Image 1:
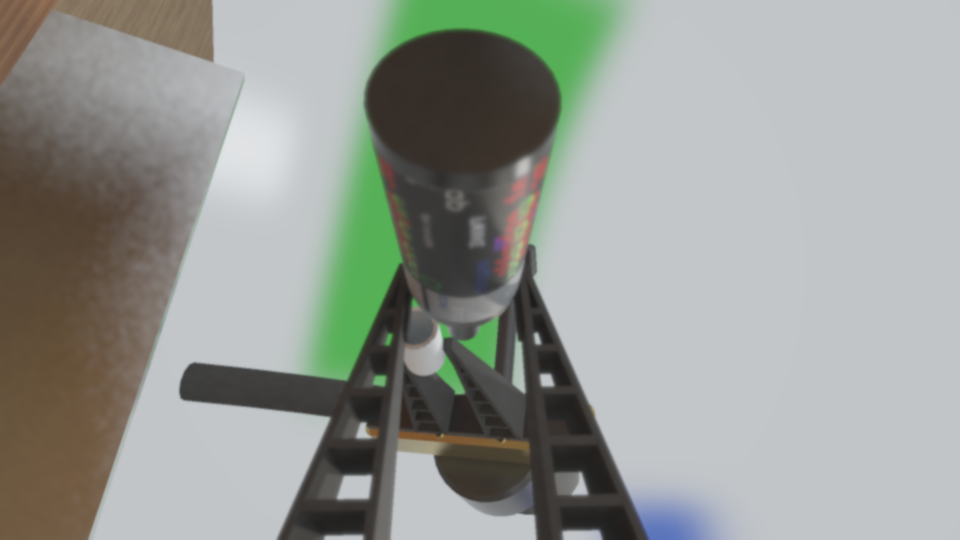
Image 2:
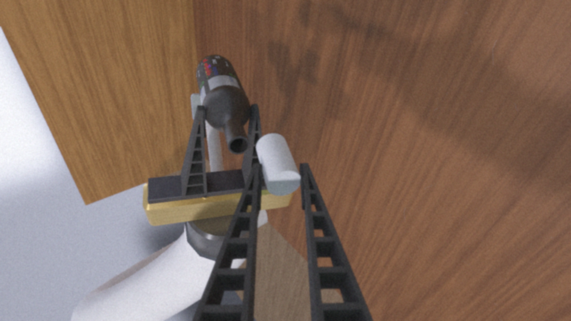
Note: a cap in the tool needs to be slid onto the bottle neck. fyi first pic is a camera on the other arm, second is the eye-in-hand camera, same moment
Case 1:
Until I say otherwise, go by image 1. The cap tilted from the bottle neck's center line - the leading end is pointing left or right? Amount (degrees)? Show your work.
Leading end at x=415, y=327
20 mm back along its center line: x=422, y=347
If it were straight, that would be at x=419, y=343
The difference has a component of 1.9 px right
At about 2.53 px/mm, that's 1.9 / 2.53 = 0.8 mm
Its tail end leans asin(0.8 / 20) = 2° that way, so its leading end points left
Answer: Left, 2 degrees

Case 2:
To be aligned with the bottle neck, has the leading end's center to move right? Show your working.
Leading end at x=415, y=327, bottle neck at x=463, y=325
Gap along the axis ≈ 2.0 mm
Pushed straight on, it lands at x=414, y=325
Its miss has a component of 48.4 px left
Scale that way ≈ 2.8 px/mm
Offset = 48.4 / 2.8 = 17.3 mm
Answer: Yes

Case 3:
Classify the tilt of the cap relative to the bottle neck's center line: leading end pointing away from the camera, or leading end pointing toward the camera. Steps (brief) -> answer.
Leading end at x=415, y=327
20 mm back along its center line: x=422, y=347
If it were straight, that would be at x=419, y=343
The difference has a component of 3.8 px toward the camera
At about 2.41 px/mm, that's 3.8 / 2.41 = 1.6 mm
Its tail end leans asin(1.6 / 20) = 5° that way, so its leading end points away from the camera
Answer: Away

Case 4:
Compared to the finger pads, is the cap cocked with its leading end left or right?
Right
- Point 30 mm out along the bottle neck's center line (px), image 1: x=463, y=349
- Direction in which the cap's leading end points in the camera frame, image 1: [-0.02, -0.50, -0.86]
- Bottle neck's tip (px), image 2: x=239, y=145
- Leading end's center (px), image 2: x=271, y=145
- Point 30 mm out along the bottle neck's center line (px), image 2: x=250, y=182
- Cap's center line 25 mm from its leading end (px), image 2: x=281, y=176
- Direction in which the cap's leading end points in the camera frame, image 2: [-0.25, -0.65, 0.72]
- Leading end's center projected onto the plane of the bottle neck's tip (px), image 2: x=270, y=143

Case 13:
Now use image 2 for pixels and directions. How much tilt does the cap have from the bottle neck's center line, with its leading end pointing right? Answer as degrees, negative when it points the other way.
+4
